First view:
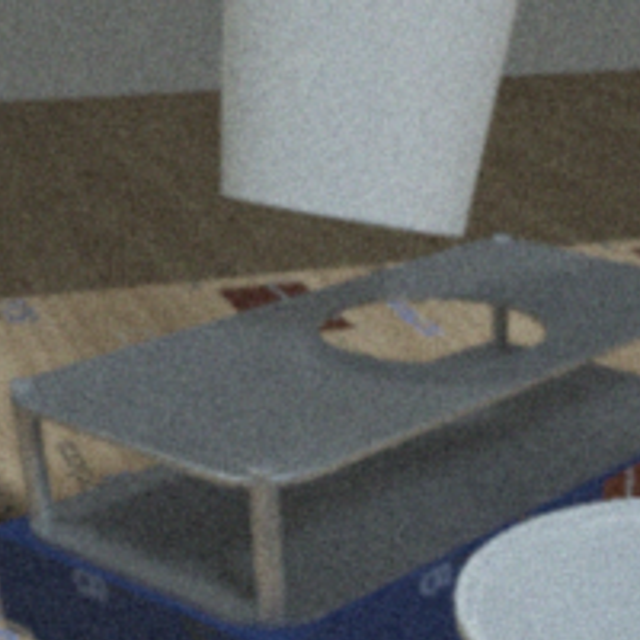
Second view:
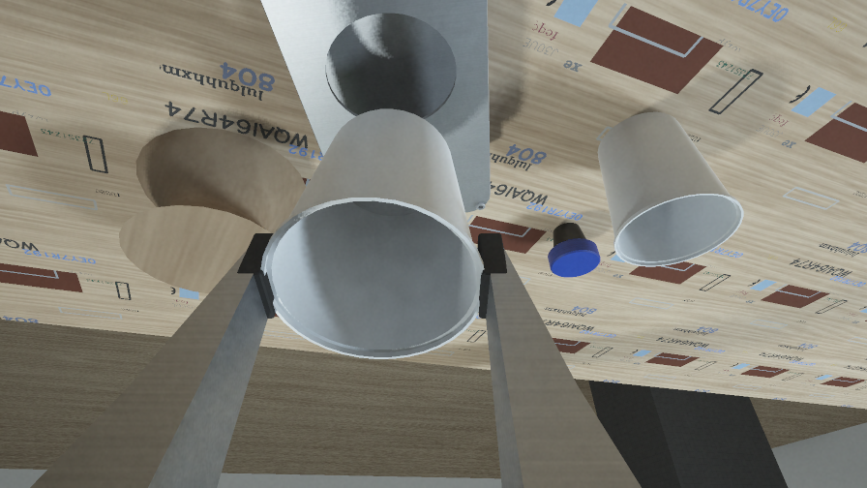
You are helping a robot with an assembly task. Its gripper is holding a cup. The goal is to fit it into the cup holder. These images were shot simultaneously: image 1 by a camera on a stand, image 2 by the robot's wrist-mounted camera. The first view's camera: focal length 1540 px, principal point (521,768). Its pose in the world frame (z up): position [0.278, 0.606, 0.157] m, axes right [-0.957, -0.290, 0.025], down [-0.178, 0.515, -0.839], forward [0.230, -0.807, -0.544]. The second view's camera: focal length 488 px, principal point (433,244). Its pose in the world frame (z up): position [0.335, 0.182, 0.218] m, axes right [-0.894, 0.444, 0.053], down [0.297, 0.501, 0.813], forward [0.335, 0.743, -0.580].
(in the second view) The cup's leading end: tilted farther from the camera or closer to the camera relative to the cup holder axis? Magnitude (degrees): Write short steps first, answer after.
If it were straight, the cup would be seen about 45° from end-on
It's seen about 31° from end-on
Its tail end leans 45 - 31 = 14° closer to the camera, so its leading end points farther from the camera
So: 14° farther
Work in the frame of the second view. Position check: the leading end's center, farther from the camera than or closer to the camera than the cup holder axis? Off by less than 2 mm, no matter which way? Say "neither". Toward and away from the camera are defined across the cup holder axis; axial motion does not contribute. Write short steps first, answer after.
The second view: leading end at (390,167), cup holder at (391,75)
The first view: leading end at (343,215), cup holder at (432,325)
Let g be the gap along the axis, d the offset away from the second view's camera, and s the offset to the right in the second view
s ≈ -0.5 mm
In the second view it looks 34.5 mm out along the axis: 0.58 g + 0.81 d = 34.5
In the first view it looks 21.5 mm out along the axis: 0.96 g - 0.19 d - 0.22 s = 21.5
Solving: g = 26.9 mm, d = 23.3 mm
So: farther
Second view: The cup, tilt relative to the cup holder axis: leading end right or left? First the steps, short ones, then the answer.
Leading end at (390,167)
50 mm back along its center line: (380,247)
If it were straight, that would be at (391,273)
The difference has a component of 10.4 px left
At about 3.04 px/mm, that's 10.4 / 3.04 = 3.4 mm
Its tail end leans asin(3.4 / 50) = 4° that way, so its leading end points right
So: right
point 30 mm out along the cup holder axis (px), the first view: (431,184)
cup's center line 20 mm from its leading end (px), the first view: (356,110)
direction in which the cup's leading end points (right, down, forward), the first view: [-0.16, 0.93, 0.34]
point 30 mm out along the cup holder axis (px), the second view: (392,127)
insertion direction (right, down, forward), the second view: [-0.05, -0.81, 0.58]
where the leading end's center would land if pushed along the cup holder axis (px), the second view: (390,121)
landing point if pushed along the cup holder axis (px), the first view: (348,345)
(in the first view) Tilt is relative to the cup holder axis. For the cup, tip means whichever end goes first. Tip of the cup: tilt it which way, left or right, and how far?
9° to the right
